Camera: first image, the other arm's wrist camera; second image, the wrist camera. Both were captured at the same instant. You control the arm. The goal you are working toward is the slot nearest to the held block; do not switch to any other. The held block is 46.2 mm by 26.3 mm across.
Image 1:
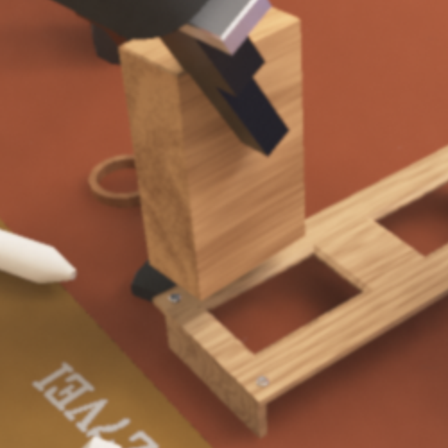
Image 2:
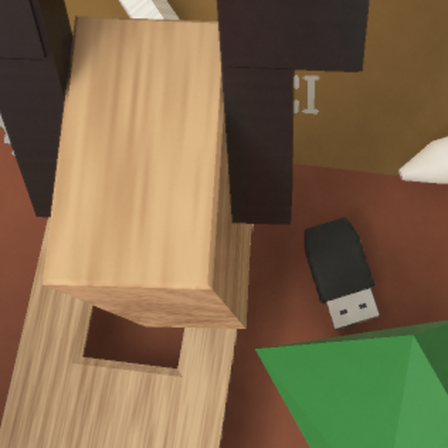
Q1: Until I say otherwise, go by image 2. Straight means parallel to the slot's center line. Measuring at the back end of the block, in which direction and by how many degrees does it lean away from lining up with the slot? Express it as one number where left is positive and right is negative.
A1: -2°

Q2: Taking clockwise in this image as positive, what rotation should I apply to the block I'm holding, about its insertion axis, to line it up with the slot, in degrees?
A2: +6°

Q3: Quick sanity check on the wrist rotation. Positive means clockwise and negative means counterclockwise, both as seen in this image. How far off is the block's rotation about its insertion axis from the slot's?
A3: -6°

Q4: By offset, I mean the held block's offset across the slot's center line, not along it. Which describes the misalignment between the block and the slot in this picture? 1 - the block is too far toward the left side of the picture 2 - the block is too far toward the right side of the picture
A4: 2

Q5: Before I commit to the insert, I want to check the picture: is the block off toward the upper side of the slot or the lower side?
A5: It's off toward the upper side in the picture.
